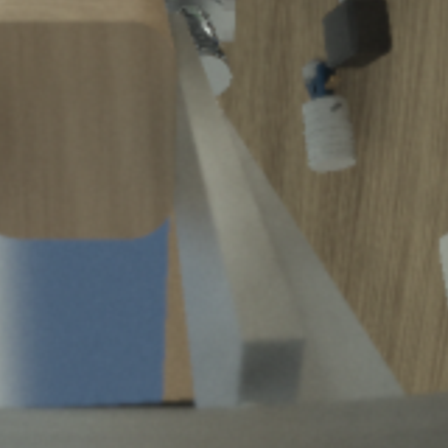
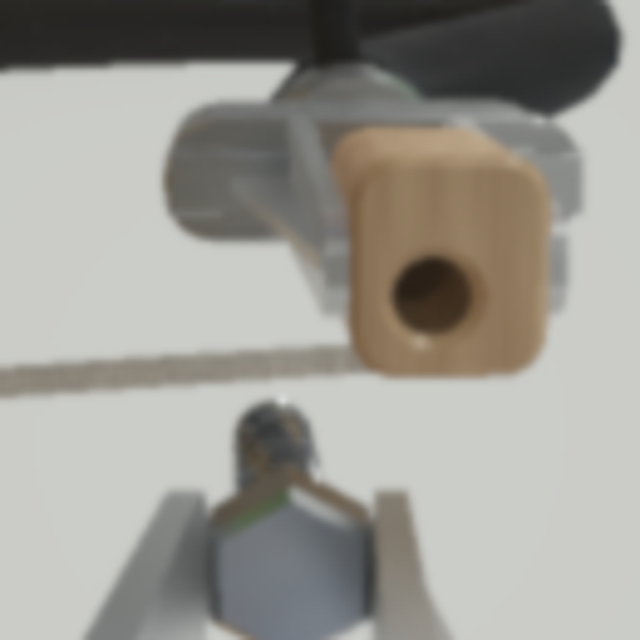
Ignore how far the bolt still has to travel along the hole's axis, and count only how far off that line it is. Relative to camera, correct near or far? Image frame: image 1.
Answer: Near
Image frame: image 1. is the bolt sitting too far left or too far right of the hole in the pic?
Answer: too far right
